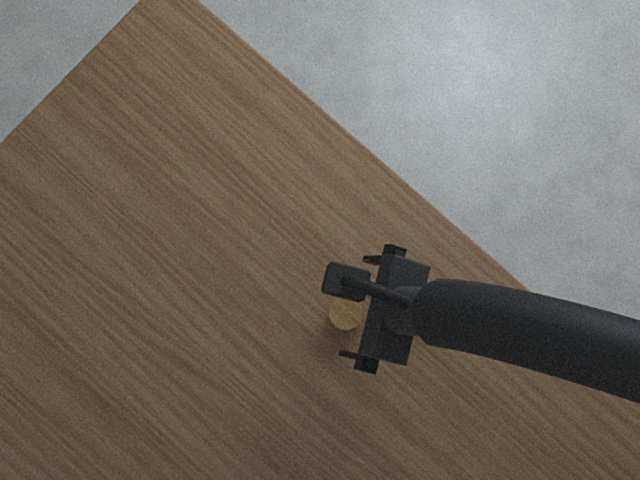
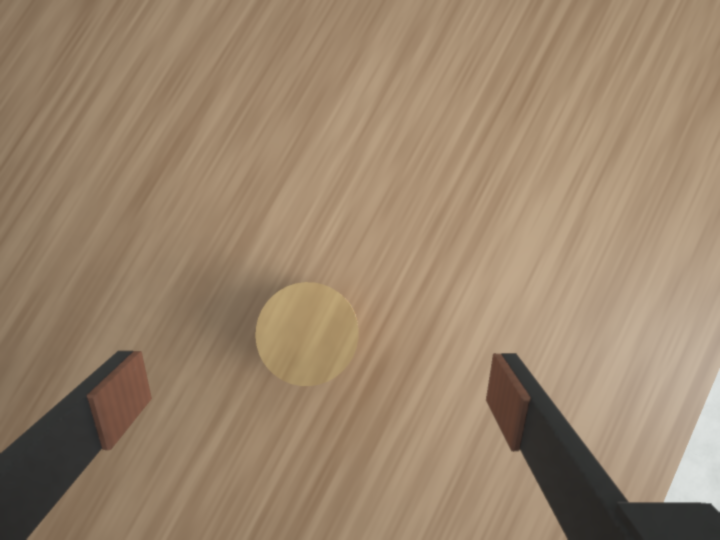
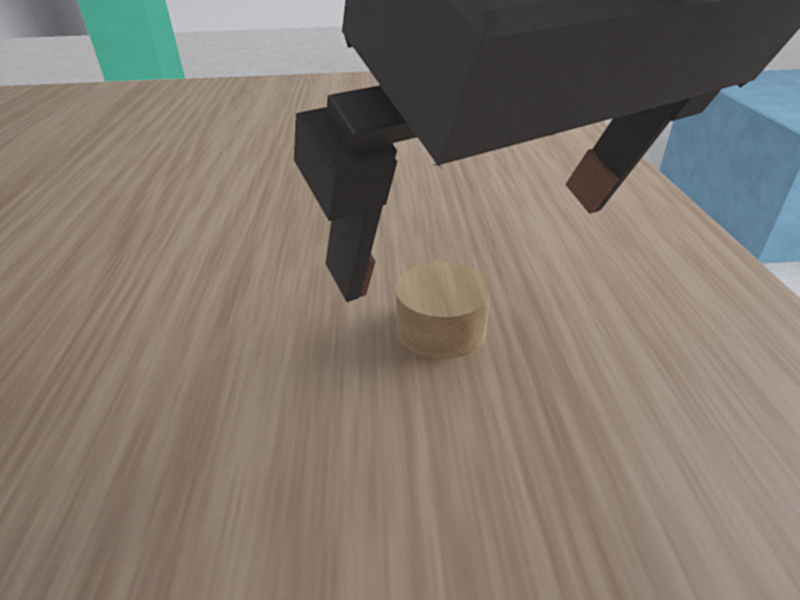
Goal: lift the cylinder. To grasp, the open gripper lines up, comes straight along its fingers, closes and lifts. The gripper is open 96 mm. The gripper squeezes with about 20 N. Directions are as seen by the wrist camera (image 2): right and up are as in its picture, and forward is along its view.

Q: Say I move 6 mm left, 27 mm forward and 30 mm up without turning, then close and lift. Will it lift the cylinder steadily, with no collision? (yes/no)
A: no

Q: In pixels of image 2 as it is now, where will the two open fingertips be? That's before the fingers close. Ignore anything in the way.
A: [175, 268] and [445, 270]

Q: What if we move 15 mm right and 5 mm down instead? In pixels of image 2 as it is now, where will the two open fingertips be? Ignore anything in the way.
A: [200, 392] and [540, 394]
